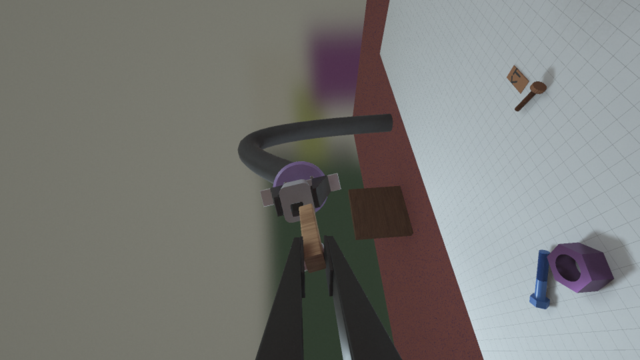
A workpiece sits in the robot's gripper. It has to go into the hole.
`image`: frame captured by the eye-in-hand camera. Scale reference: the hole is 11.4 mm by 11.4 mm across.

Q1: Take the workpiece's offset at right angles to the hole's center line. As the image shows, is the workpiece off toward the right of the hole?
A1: Yes

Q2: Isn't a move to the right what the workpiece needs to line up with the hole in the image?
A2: No

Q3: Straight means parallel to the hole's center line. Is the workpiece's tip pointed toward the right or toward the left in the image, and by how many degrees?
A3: Toward the left, 2°

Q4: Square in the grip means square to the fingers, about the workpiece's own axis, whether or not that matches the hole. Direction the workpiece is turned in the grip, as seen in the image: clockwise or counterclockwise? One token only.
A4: counterclockwise

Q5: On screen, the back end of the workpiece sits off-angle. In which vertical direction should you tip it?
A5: Up

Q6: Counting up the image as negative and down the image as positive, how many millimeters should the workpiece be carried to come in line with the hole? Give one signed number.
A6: +2 mm
